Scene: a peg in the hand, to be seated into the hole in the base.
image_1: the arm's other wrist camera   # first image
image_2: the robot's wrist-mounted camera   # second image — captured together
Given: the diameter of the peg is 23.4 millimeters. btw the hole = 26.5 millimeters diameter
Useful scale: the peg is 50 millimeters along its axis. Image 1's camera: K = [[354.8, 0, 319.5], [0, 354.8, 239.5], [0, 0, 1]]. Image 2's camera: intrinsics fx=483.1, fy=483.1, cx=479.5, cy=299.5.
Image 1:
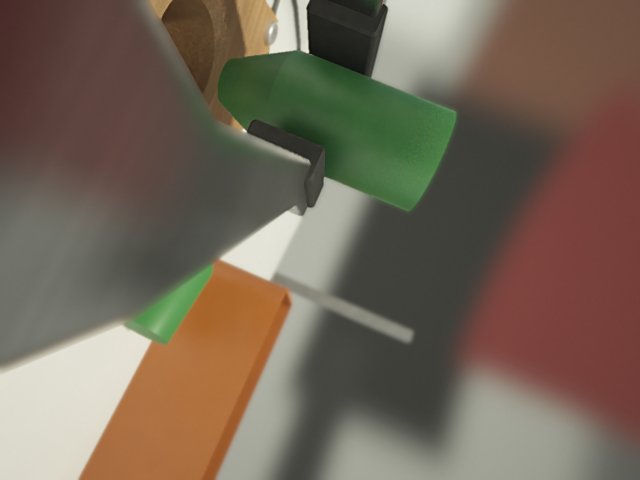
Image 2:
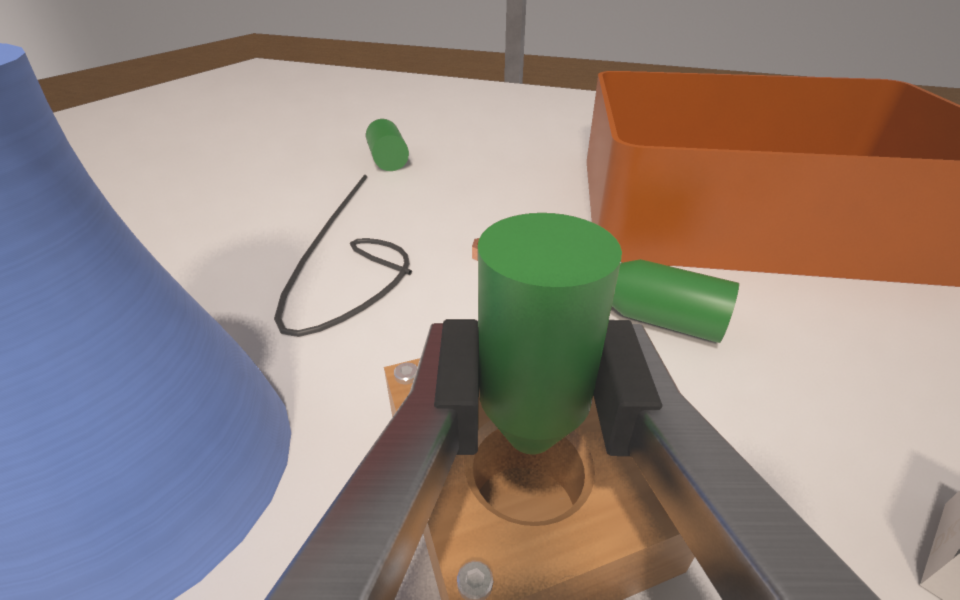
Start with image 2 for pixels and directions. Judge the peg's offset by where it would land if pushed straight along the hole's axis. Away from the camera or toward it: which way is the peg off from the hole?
away

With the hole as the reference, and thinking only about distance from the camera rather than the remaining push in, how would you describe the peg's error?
Further from the camera than the target
